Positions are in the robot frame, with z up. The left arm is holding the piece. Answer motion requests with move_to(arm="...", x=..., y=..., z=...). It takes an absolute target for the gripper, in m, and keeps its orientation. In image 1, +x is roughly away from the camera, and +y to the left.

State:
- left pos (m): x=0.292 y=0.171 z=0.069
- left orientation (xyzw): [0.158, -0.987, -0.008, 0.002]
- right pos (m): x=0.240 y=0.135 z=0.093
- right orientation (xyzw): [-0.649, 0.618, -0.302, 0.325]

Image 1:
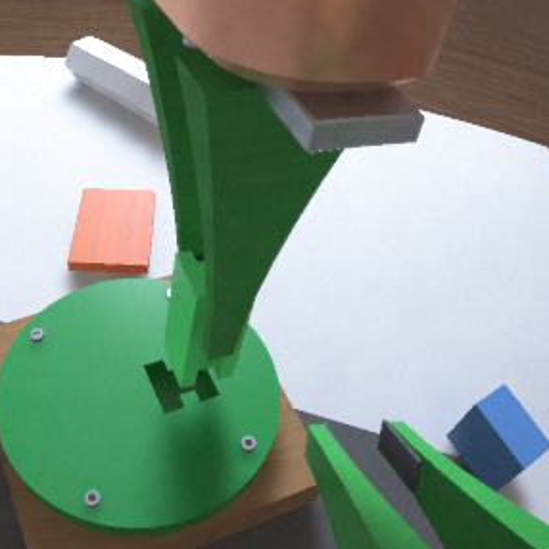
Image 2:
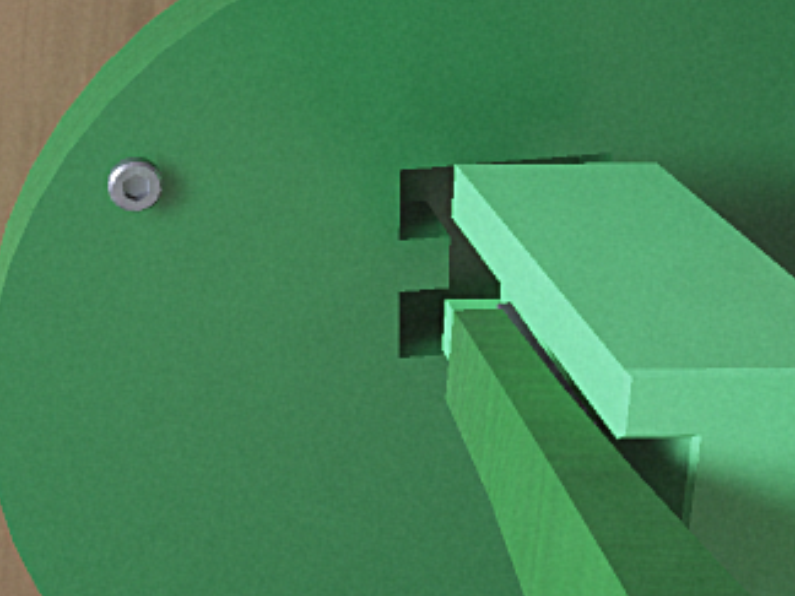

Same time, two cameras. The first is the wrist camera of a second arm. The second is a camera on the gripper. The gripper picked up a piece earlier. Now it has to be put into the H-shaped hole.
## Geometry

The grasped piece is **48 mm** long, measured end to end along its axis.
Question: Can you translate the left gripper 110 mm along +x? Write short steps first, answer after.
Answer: Now at x=0.292 y=0.171 z=0.069
Move by x=0.110 y=0.000 z=0.000
x: 0.292 + 0.110 = 0.402
y: 0.171 + 0.000 = 0.171
z: 0.069 + 0.000 = 0.069
Answer: move_to(arm="left", x=0.402, y=0.171, z=0.069)
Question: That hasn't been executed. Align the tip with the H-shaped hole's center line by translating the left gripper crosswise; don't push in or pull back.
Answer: move_to(arm="left", x=0.291, y=0.176, z=0.069)
